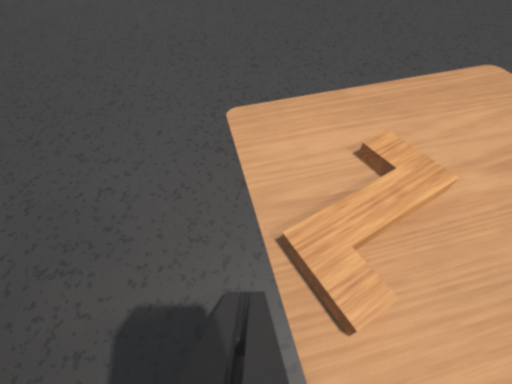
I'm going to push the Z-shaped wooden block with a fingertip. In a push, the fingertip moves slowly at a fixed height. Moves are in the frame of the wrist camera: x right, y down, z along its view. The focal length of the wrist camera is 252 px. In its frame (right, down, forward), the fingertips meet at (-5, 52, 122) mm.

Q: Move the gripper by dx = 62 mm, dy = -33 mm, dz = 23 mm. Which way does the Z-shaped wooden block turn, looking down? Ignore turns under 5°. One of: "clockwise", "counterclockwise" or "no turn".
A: no turn
